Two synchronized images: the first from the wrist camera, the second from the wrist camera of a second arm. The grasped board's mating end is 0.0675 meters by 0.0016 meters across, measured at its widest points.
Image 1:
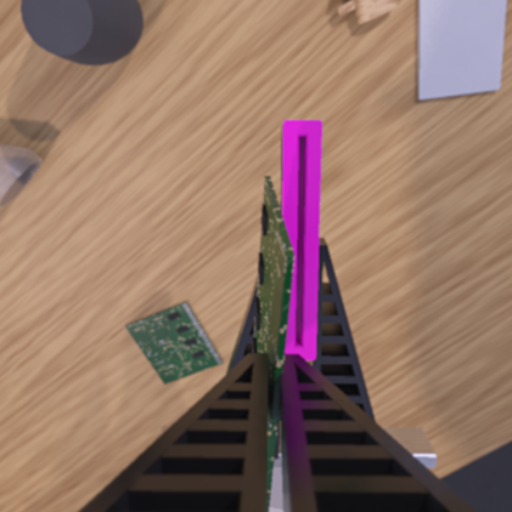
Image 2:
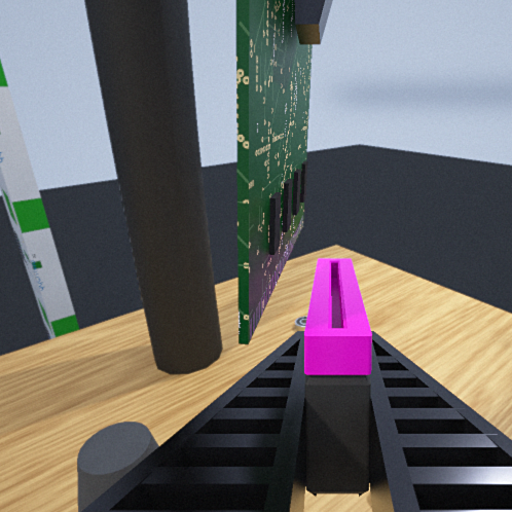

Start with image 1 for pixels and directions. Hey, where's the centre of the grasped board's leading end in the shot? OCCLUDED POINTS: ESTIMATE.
(259, 282)
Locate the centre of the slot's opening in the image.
(300, 246)
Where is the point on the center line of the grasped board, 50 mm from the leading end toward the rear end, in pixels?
(272, 382)
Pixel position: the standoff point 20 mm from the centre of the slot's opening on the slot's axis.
(305, 259)
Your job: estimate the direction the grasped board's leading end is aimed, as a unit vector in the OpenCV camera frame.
[-0.07, -0.41, 0.91]
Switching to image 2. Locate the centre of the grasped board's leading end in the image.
(281, 266)
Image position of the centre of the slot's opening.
(335, 283)
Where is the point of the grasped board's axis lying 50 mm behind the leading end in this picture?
(289, 23)
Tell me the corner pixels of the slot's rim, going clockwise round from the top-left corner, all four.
(331, 261), (338, 261), (344, 326), (331, 326)
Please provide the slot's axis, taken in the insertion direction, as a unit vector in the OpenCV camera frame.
[0.00, 0.98, 0.18]
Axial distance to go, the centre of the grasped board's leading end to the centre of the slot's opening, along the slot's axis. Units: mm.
7 mm
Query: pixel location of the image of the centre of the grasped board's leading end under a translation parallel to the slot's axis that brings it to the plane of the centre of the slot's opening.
(281, 293)
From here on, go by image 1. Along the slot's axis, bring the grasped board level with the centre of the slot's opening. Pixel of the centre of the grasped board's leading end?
(260, 277)
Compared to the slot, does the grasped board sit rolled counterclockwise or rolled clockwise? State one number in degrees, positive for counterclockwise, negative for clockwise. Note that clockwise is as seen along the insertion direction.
-3.5
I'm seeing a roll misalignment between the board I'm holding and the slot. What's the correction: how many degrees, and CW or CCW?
3.5° CCW
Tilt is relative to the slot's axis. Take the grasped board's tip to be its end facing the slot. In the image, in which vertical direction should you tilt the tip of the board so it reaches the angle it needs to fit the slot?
Down
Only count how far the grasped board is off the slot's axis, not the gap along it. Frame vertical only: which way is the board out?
Toward the bottom
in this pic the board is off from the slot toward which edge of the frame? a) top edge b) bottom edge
b
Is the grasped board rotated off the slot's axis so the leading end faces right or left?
left
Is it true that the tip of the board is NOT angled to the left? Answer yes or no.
no
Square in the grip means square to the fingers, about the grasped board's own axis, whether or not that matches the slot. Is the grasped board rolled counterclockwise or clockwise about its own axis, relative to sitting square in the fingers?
clockwise
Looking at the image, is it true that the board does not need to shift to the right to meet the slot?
No
